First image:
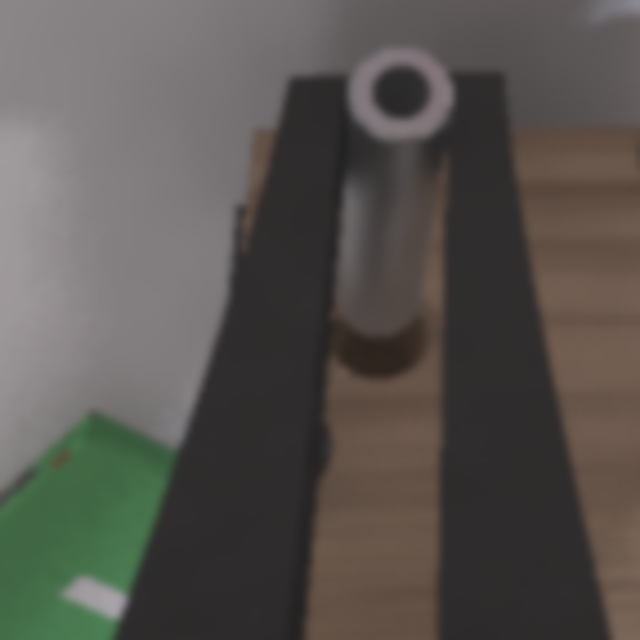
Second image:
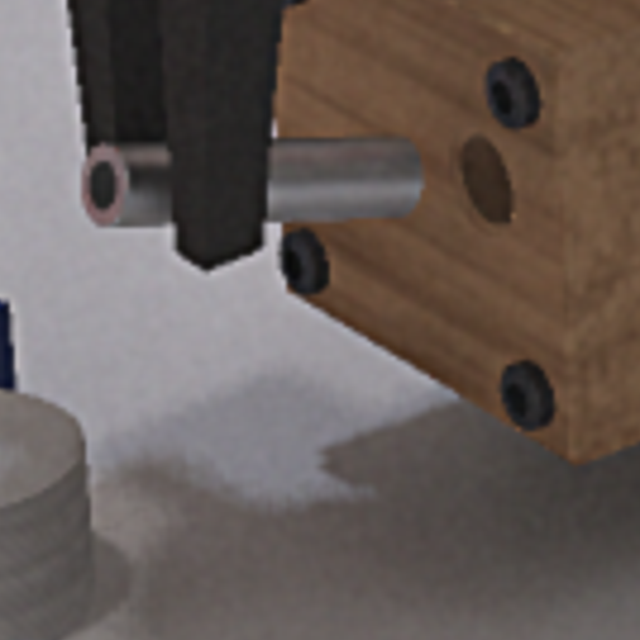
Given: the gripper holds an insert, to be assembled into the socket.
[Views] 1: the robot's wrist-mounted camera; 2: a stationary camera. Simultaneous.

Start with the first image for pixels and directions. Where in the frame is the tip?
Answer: [379, 290]
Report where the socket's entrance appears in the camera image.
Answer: [379, 329]
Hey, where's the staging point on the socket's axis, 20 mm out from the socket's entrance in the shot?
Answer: [394, 160]
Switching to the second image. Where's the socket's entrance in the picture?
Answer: [480, 182]
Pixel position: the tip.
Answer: [398, 176]
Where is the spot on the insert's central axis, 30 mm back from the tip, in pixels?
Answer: [114, 185]
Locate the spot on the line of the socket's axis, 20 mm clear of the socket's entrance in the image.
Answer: [293, 245]
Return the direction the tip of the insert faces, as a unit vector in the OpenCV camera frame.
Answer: [0.73, 0.05, 0.69]
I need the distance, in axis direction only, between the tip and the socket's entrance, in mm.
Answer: 9.1 mm
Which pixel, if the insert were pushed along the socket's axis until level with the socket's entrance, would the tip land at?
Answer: [482, 148]
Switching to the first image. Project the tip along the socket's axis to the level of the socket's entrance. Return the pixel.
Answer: [373, 366]
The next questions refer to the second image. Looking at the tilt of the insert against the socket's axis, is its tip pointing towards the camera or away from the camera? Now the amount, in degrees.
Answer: Away, 8°
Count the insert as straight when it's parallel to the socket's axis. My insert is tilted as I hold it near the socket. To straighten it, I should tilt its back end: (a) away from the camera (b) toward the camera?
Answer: a
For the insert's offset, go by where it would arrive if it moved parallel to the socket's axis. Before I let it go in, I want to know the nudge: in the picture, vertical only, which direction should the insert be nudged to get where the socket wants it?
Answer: Down
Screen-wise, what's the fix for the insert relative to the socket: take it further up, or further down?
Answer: Take it further down on the screen.
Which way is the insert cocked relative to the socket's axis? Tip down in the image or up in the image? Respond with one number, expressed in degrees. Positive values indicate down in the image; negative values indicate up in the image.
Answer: 13
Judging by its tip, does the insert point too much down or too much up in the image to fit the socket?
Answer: down
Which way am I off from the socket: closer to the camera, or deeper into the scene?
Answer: Closer to the camera.
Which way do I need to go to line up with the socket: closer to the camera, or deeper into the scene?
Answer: Deeper into the scene.
